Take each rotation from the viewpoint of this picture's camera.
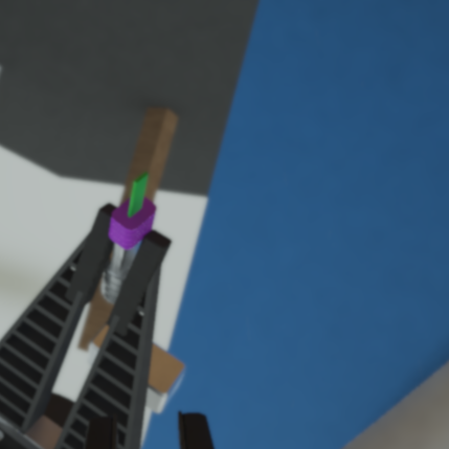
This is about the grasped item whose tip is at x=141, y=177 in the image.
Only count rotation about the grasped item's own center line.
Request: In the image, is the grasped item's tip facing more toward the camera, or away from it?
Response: Toward
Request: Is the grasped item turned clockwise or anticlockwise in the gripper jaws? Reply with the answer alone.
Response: Clockwise
